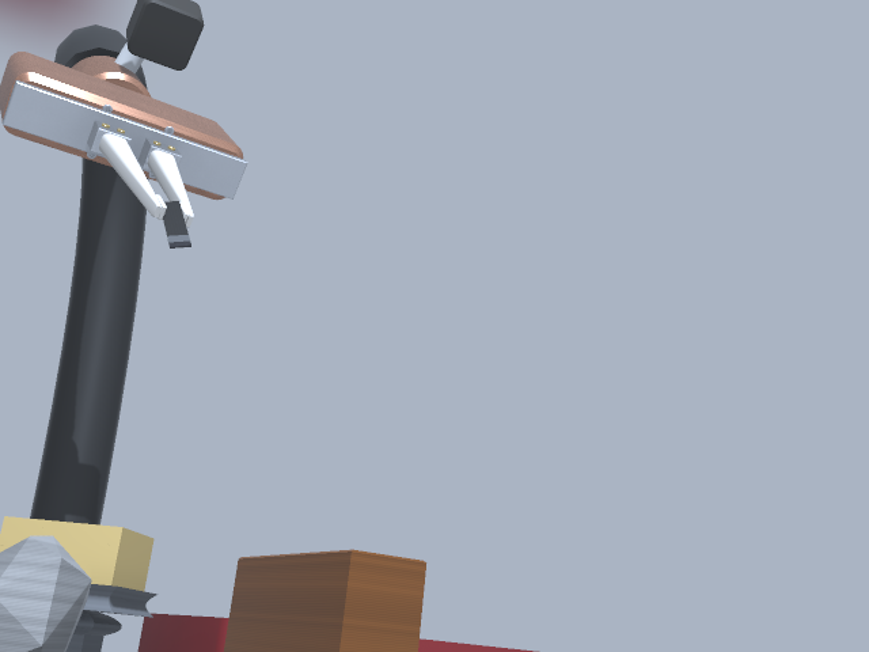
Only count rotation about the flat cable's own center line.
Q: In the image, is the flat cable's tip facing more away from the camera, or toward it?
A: toward
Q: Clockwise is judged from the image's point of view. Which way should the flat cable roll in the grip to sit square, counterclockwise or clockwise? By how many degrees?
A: 24 degrees clockwise
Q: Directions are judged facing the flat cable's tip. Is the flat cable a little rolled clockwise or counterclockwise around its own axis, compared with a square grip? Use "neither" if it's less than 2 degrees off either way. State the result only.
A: counterclockwise
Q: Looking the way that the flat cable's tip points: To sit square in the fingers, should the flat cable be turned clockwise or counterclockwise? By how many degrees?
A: 24 degrees counterclockwise
